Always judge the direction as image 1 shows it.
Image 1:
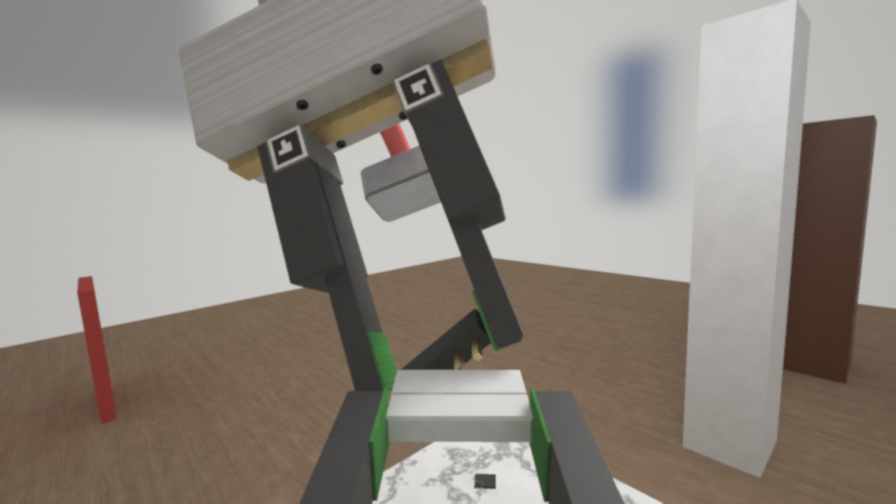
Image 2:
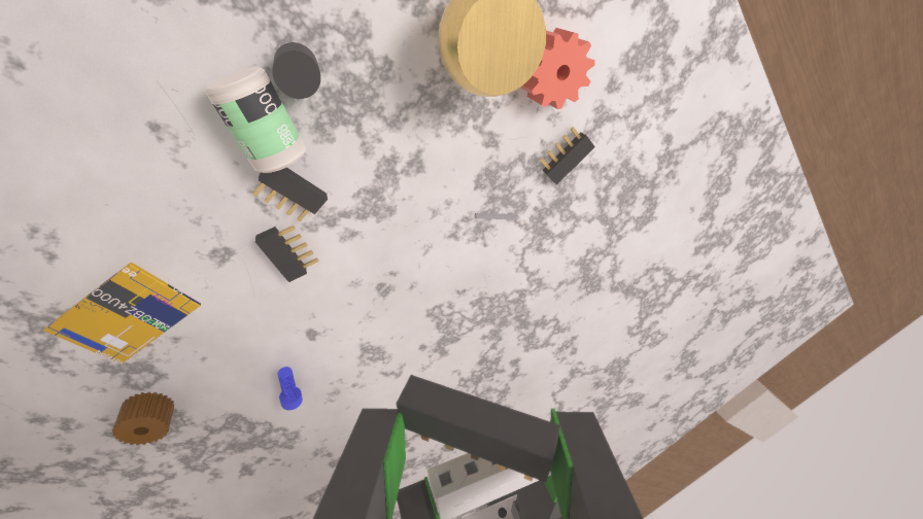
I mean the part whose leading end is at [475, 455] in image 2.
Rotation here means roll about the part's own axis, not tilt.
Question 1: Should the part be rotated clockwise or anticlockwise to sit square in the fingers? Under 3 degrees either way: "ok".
clockwise

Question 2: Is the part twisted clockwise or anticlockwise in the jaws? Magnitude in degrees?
19 degrees anticlockwise

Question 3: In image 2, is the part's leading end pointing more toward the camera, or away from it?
away
